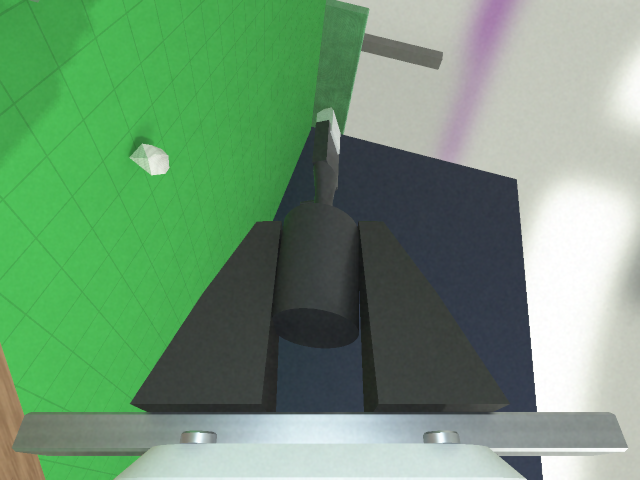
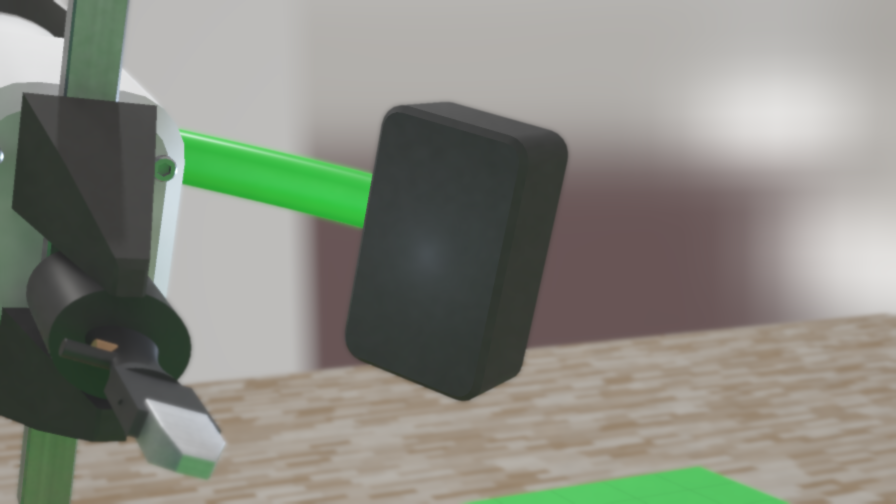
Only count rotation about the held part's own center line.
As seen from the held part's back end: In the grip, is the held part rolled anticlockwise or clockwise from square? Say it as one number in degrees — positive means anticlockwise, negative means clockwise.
16.1
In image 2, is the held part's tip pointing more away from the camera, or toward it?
toward
